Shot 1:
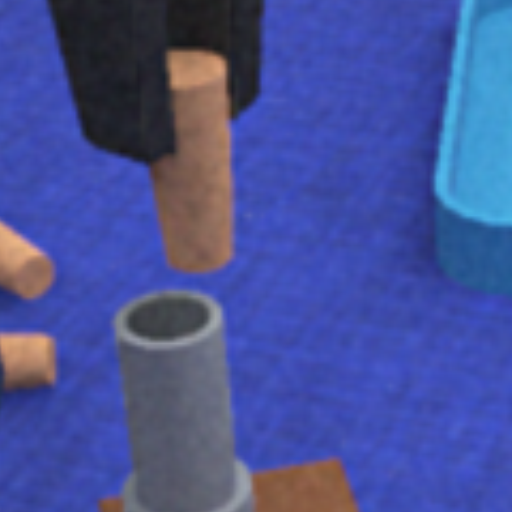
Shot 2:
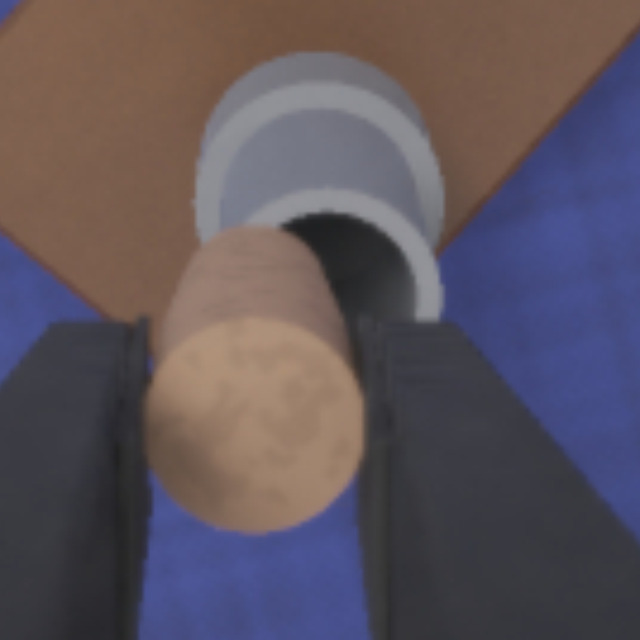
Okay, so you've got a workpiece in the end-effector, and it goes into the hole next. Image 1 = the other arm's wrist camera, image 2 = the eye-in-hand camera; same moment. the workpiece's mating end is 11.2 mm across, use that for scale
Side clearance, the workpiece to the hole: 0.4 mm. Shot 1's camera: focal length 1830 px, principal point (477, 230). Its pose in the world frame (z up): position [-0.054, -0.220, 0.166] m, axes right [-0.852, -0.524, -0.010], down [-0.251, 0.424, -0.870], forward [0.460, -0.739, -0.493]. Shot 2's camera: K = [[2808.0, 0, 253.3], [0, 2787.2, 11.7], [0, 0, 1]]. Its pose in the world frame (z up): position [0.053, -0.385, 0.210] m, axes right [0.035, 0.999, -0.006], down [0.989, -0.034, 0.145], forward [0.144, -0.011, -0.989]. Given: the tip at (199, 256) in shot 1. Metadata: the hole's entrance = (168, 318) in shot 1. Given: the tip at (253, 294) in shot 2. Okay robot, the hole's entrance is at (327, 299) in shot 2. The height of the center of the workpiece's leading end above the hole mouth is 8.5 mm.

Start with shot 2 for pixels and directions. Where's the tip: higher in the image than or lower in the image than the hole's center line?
Higher
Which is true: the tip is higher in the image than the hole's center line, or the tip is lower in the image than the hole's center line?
Higher
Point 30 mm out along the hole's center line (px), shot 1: (147, 127)
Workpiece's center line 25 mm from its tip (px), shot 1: (182, 95)
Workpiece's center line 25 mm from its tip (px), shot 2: (253, 405)
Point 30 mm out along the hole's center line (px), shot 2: (338, 431)
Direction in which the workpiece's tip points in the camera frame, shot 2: [0.00, -0.14, 0.99]
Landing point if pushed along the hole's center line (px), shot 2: (254, 262)
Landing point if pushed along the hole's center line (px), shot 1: (204, 308)
